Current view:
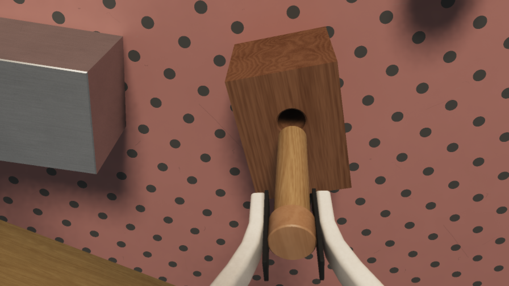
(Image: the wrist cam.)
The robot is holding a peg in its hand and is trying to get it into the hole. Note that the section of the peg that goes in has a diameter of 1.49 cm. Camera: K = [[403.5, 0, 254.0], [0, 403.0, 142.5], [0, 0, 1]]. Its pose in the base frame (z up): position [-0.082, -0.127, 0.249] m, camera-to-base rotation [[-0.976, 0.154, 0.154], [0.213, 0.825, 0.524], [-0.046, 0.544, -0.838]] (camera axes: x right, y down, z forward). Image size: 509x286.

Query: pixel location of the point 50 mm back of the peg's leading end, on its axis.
(292, 199)
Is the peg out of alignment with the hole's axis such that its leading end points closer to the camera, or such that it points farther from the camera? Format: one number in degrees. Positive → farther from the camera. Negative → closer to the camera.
1
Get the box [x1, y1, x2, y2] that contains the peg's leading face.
[278, 125, 306, 150]
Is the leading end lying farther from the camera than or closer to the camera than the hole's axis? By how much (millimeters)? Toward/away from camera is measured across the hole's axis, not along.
farther, 3.4 mm
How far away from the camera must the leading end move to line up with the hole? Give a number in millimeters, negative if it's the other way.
-3.4
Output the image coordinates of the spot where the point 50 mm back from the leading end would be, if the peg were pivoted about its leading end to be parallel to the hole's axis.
(296, 201)
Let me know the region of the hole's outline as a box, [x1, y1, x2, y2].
[277, 109, 305, 133]
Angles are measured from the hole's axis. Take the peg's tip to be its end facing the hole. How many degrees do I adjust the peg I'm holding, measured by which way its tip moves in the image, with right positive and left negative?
-2°
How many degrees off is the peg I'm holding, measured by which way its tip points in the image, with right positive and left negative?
2°
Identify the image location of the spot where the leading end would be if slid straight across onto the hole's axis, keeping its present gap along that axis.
(292, 132)
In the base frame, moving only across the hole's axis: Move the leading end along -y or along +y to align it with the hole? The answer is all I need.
-y
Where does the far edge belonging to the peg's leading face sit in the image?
(293, 150)
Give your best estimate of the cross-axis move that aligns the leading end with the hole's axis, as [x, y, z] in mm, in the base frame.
[-0.5, -3.4, 0.0]
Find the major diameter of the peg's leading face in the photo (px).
28 px
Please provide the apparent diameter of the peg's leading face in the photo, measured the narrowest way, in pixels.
24 px
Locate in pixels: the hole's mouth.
(291, 122)
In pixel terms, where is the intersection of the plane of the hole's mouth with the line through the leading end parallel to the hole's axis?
(291, 127)
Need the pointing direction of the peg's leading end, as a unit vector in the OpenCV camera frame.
[0.08, -0.53, 0.84]
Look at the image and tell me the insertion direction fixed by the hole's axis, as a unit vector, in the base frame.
[0.00, 0.00, -1.00]
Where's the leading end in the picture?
(292, 138)
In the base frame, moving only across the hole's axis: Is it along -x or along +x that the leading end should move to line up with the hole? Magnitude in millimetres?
-x, 0.5 mm
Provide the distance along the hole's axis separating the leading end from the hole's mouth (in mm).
11.0 mm
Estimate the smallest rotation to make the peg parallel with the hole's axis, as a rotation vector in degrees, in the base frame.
[-1, -2, 0]
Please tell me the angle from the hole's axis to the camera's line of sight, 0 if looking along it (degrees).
30°
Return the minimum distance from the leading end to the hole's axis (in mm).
3.4 mm
